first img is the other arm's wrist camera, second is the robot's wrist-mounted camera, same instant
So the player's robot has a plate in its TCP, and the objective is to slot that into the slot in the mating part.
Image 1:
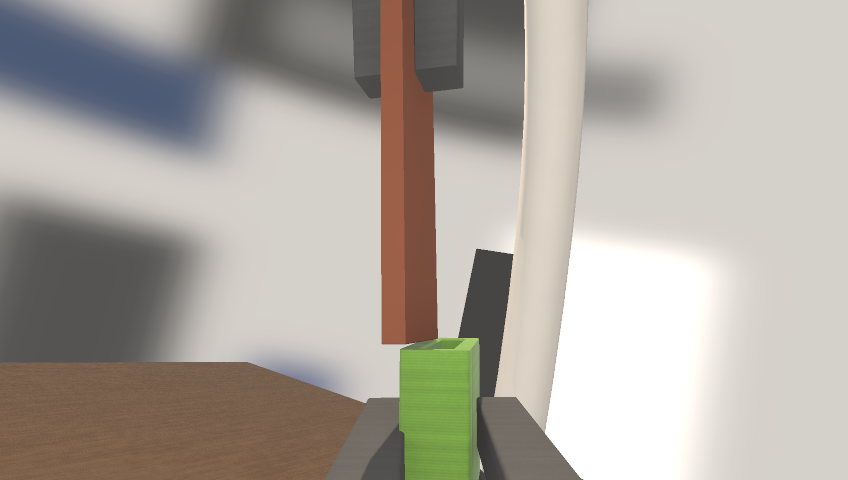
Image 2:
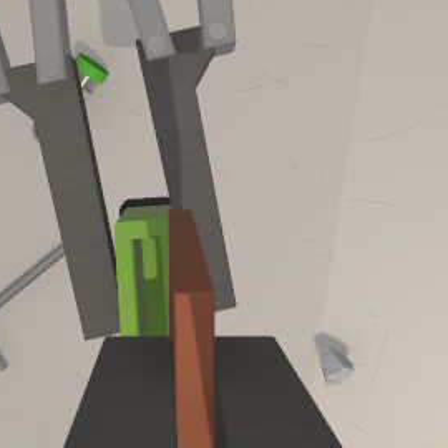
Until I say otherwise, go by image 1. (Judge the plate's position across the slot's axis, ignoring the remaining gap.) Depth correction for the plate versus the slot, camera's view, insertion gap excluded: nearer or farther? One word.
farther
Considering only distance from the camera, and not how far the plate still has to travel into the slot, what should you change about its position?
Move it farther from the camera
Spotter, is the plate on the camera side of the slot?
Yes
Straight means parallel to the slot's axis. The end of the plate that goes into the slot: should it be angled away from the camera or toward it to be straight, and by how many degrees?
Away from the camera, 2°
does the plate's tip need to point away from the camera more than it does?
yes
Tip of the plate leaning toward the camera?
Yes
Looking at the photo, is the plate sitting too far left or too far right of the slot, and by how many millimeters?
Too far left, 7.4 mm
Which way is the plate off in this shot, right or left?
It's off to the left.
